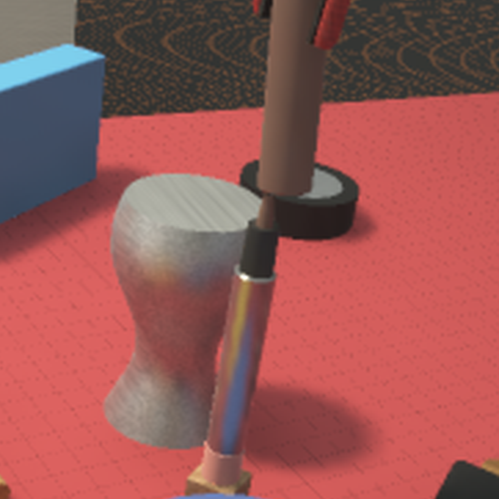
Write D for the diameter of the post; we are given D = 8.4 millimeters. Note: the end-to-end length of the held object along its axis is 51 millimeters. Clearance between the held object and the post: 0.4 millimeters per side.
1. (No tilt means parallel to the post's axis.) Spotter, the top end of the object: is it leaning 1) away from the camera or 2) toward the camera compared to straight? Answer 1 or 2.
1
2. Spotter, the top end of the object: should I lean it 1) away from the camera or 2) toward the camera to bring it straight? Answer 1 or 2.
2
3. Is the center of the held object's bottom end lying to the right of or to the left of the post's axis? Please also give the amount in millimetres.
3 mm right
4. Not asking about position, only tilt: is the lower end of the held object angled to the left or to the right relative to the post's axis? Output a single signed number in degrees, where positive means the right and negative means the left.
5
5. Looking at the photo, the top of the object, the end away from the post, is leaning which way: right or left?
left
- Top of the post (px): [269, 193]
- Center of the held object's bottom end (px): [284, 188]
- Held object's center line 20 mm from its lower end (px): [293, 98]
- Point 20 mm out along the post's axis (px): [285, 106]
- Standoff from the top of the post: 1 mm
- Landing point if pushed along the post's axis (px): [283, 193]
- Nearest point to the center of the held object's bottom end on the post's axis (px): [270, 188]
